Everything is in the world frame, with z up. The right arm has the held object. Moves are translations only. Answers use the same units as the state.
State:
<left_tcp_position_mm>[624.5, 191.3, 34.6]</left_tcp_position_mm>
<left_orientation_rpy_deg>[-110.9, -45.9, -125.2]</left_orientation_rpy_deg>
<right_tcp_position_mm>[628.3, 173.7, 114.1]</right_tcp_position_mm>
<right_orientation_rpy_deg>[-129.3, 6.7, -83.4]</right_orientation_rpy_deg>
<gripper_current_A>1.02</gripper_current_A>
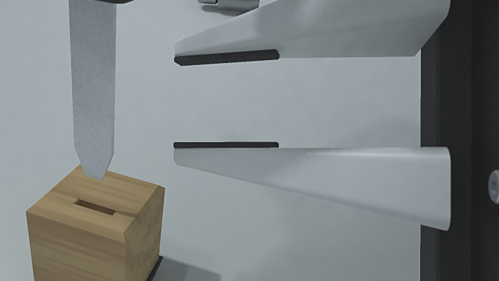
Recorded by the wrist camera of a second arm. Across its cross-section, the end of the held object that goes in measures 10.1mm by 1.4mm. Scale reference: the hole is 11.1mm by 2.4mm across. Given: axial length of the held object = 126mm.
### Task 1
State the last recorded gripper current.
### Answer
1.02 A
